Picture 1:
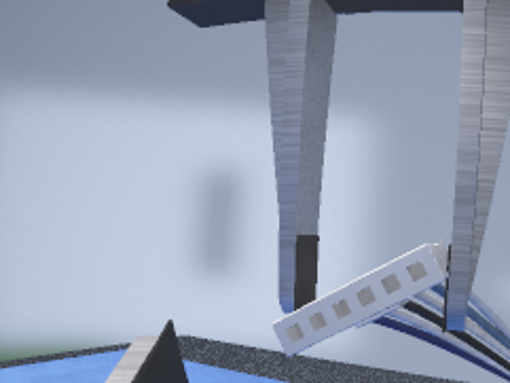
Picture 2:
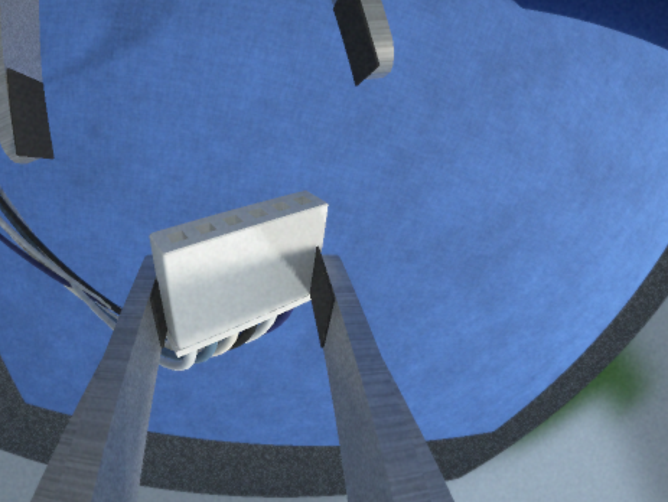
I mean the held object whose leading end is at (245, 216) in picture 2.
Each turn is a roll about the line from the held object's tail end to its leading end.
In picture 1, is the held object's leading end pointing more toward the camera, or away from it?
toward
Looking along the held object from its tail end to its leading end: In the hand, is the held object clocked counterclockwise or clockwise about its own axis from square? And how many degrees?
clockwise, 31 degrees
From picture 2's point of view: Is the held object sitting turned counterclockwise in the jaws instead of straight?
yes
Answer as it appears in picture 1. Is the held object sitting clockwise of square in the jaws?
no
